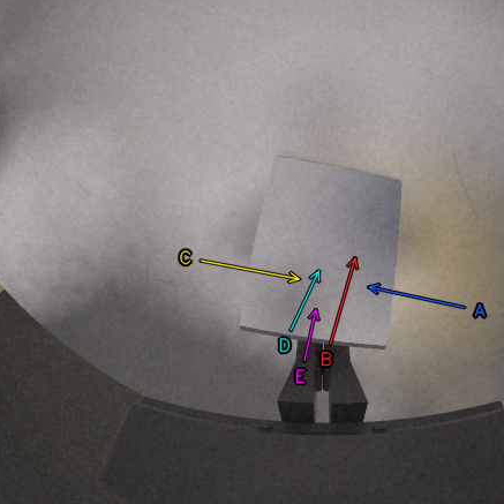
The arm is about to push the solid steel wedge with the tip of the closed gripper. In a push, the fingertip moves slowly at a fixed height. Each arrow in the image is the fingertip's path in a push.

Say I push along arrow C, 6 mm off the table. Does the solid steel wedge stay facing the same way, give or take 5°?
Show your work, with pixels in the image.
The push goes from (200, 260) to (298, 279).
In the image, it goes mostly right.
The center of mass is at (323, 256). Projected to the push's height, it's at (323, 246).
The push's line passes below the center of mass.
Pushing right, below the center of mass, turns it counterclockwise.
Answer: No.
